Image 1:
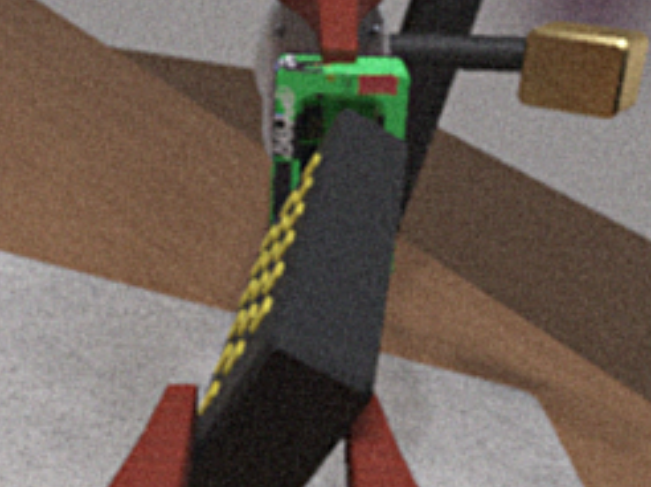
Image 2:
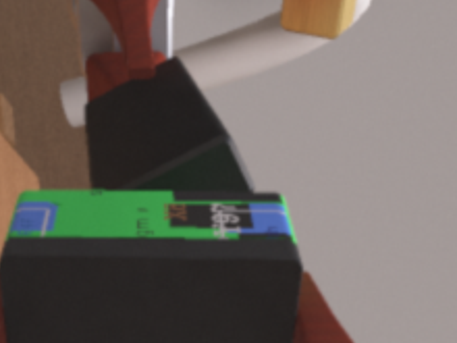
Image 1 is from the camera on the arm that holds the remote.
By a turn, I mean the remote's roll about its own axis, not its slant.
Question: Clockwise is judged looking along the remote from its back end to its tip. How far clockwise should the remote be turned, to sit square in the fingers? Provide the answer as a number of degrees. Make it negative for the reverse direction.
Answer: -26
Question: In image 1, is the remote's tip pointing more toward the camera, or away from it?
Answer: away
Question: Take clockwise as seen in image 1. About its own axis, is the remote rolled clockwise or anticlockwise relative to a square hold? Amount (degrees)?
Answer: clockwise, 26°
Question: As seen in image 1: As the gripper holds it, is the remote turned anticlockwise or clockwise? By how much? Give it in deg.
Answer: clockwise, 26°
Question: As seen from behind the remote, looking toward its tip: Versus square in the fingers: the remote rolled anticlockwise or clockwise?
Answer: clockwise
